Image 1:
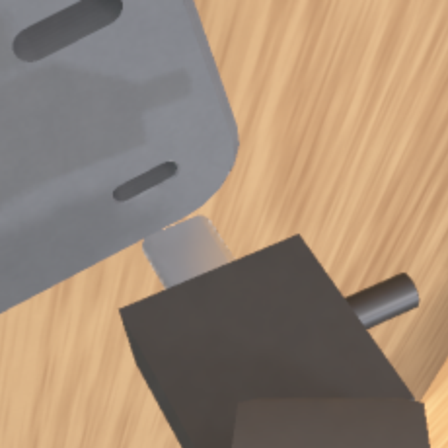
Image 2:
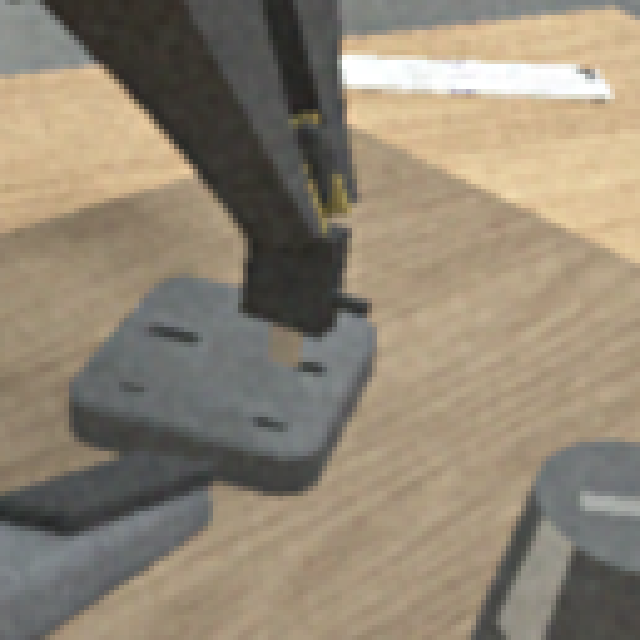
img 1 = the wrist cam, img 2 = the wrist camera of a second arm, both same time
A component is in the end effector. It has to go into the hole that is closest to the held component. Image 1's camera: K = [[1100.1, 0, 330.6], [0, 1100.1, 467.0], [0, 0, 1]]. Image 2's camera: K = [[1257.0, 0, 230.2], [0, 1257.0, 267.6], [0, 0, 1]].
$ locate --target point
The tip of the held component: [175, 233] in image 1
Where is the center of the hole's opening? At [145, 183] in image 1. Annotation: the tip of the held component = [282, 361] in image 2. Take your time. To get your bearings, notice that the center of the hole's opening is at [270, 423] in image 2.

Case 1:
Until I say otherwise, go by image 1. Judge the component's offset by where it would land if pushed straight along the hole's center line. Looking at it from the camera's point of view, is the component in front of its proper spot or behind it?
front
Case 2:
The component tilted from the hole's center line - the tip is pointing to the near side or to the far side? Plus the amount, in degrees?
Far side, 5°
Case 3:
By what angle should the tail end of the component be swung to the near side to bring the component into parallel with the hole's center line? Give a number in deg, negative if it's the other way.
-5
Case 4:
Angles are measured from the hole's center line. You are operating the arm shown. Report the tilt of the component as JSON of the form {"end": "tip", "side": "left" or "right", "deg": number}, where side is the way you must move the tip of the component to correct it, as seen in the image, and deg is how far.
{"end": "tip", "side": "right", "deg": 2}
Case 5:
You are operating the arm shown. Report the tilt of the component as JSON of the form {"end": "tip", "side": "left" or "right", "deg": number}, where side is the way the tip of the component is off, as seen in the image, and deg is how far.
{"end": "tip", "side": "left", "deg": 2}
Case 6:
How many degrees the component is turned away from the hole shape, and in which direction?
10° clockwise
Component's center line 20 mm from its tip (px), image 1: [263, 375]
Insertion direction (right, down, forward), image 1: [-0.45, -0.80, 0.40]
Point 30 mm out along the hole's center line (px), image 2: [278, 298]
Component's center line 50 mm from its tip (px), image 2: [313, 130]
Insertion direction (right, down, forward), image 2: [-0.04, 0.87, 0.50]
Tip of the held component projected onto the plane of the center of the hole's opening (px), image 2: [278, 408]
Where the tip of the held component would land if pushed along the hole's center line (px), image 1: [129, 151]
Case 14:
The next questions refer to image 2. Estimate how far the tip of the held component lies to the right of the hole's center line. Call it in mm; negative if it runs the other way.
1
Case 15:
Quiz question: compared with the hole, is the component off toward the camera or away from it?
Away from it
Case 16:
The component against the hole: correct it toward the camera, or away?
toward the camera
